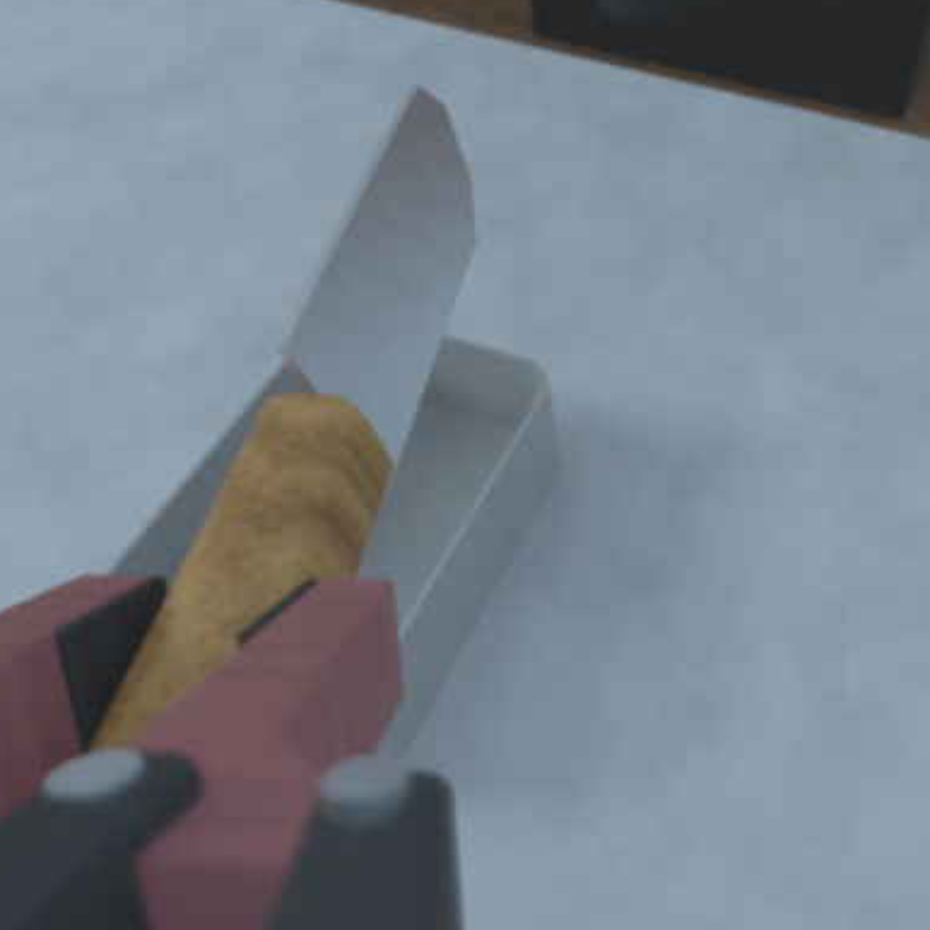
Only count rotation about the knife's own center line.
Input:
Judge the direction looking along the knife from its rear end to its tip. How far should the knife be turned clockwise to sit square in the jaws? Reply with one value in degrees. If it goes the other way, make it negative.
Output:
9

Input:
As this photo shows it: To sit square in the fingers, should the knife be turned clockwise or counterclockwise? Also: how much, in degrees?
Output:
clockwise, 9 degrees

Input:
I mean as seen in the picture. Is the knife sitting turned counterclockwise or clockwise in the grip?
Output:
counterclockwise

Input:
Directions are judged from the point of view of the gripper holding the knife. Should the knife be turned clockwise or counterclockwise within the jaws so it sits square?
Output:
clockwise
